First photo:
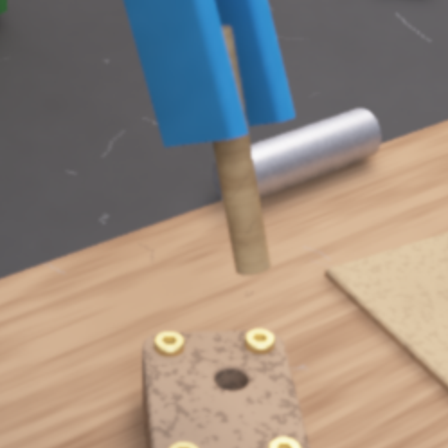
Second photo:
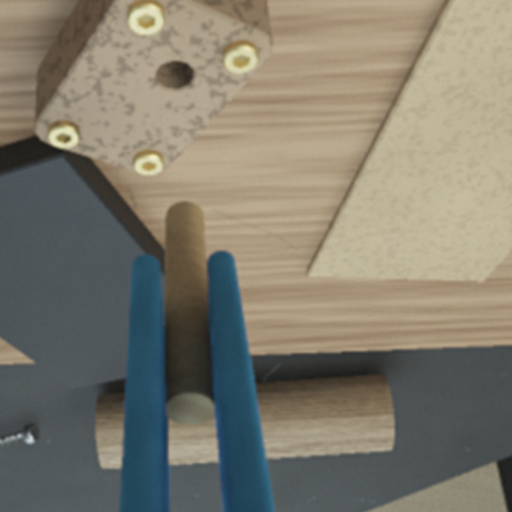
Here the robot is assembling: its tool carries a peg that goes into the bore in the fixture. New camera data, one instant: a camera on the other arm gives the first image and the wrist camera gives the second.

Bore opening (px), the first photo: (231, 377)
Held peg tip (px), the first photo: (253, 268)
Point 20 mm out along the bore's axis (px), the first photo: (237, 297)
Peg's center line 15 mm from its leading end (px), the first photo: (239, 189)
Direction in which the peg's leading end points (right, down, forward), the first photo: [0.15, 0.87, 0.46]
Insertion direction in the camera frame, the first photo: [-0.08, 0.74, 0.66]
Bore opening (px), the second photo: (175, 76)
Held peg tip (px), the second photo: (184, 217)
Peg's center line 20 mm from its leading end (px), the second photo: (186, 295)
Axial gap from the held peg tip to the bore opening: 28.4 mm
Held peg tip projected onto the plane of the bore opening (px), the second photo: (177, 89)
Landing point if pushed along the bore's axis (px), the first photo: (243, 385)
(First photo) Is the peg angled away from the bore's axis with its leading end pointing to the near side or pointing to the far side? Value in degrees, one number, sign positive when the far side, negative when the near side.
-14
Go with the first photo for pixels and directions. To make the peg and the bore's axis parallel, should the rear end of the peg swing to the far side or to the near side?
Near side
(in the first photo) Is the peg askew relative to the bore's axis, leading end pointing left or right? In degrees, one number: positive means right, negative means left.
14
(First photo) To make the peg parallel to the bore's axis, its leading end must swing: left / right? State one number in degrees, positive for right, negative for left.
-14
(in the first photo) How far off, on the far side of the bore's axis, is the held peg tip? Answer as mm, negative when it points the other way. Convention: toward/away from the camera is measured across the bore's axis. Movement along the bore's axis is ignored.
-2.1
